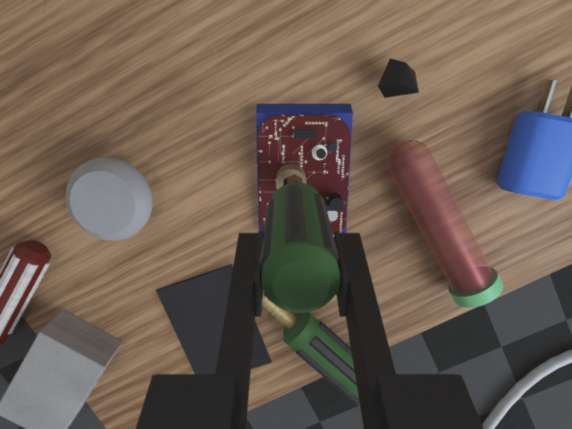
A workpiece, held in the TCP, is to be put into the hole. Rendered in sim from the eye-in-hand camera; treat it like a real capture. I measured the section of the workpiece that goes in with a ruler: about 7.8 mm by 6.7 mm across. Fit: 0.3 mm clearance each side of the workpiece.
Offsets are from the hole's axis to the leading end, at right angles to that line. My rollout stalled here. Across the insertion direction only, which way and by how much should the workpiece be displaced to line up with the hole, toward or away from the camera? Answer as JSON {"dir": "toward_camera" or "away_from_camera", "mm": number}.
{"dir": "away_from_camera", "mm": 2.4}
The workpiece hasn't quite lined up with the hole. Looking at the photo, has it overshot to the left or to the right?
It has overshot to the right.
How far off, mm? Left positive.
-1.6 mm
